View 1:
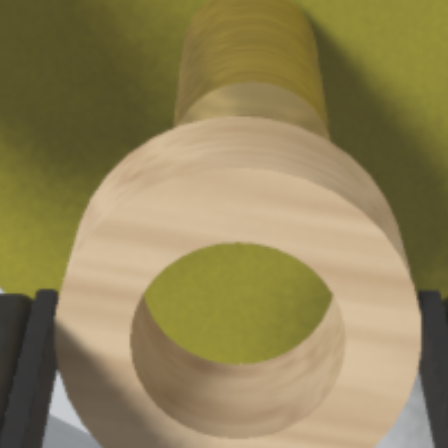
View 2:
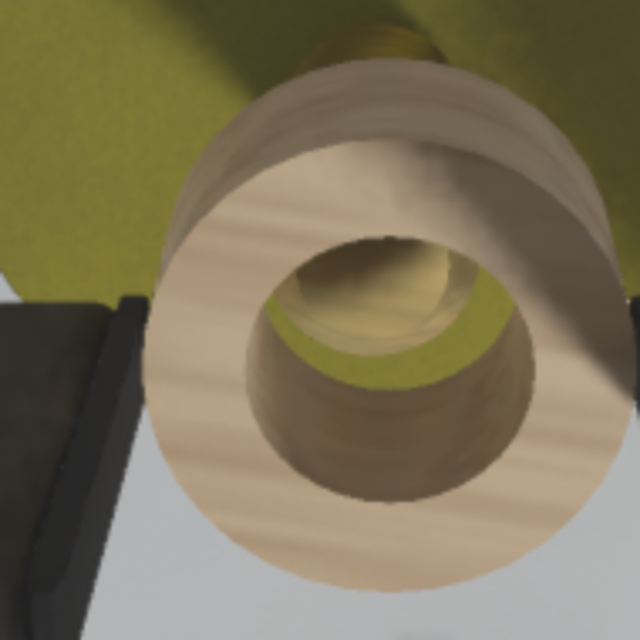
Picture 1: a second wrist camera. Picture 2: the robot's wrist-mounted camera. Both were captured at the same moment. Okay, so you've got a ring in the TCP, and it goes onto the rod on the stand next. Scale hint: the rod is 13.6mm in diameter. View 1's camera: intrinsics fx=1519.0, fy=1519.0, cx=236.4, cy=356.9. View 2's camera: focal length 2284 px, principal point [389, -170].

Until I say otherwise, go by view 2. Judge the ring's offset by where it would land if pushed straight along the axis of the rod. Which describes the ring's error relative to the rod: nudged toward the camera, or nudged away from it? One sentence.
It's nudged toward the camera.
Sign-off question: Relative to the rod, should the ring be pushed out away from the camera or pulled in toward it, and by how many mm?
Out away from the camera, 4 mm
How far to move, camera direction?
4 mm away from the camera.
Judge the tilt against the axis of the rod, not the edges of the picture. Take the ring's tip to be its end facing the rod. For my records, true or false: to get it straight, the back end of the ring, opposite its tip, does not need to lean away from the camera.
True
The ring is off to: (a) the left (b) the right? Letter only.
b
